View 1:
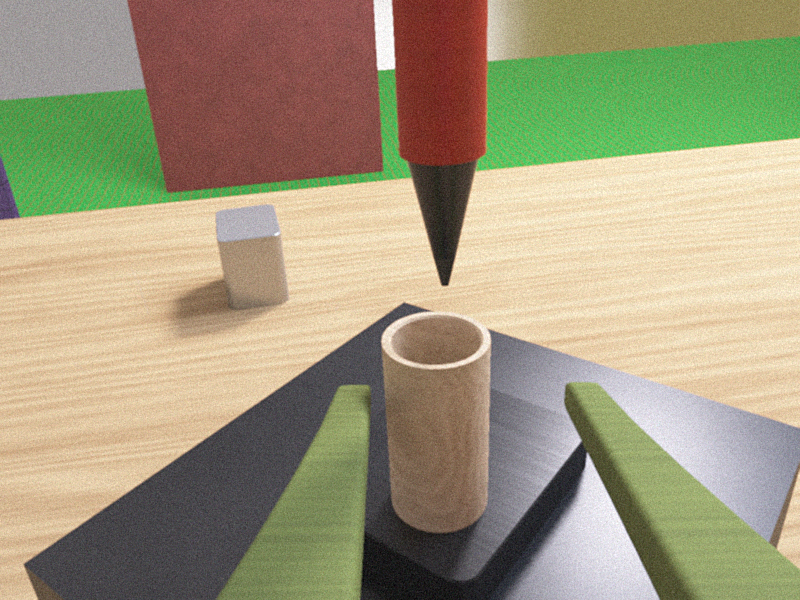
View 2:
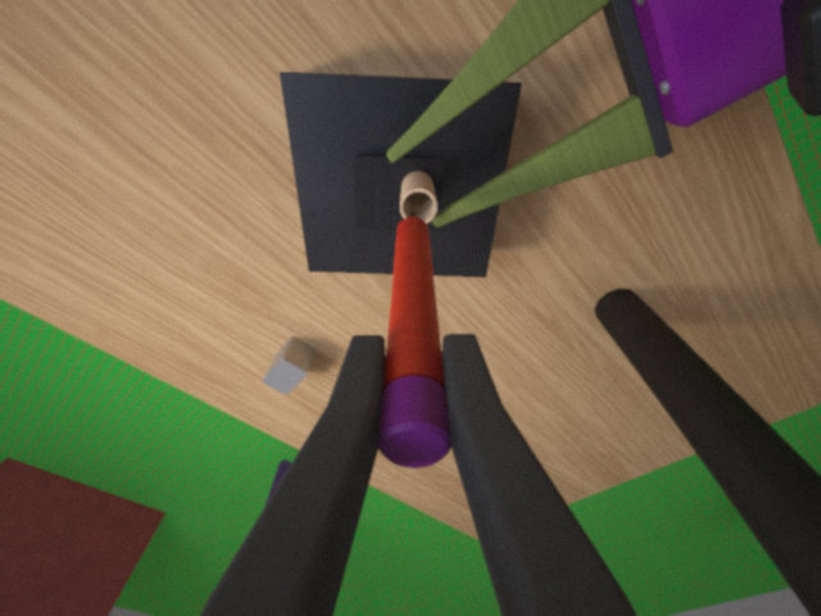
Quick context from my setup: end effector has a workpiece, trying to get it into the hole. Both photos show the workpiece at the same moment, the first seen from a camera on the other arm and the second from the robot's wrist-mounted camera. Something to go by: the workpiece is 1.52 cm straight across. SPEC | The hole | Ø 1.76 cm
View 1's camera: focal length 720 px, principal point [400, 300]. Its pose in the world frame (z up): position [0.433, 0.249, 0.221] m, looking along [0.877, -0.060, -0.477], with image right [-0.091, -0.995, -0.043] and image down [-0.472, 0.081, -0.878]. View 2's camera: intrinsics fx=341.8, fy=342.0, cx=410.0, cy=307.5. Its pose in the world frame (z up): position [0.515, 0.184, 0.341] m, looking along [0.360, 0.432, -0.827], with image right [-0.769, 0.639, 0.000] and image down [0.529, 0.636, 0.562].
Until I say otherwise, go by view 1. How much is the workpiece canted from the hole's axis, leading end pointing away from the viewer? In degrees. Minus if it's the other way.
0

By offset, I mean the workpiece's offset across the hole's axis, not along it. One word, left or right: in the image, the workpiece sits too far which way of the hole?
right

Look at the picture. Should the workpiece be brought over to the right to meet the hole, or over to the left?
left

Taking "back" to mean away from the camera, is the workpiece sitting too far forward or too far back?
too far back

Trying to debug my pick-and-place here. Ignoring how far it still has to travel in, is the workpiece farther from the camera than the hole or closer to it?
Farther
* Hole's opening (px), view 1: [435, 338]
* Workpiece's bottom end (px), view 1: [444, 284]
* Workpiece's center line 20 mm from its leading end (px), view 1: [443, 184]
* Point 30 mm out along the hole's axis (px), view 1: [432, 191]
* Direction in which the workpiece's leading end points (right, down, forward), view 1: [0.05, 0.88, 0.47]
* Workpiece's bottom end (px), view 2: [412, 213]
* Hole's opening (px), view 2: [418, 207]
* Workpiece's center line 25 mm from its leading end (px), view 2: [412, 230]
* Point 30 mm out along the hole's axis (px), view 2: [419, 226]
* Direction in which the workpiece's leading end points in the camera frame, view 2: [0.00, -0.57, 0.82]
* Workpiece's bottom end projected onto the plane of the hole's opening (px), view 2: [412, 207]
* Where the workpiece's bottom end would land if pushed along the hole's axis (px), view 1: [445, 330]
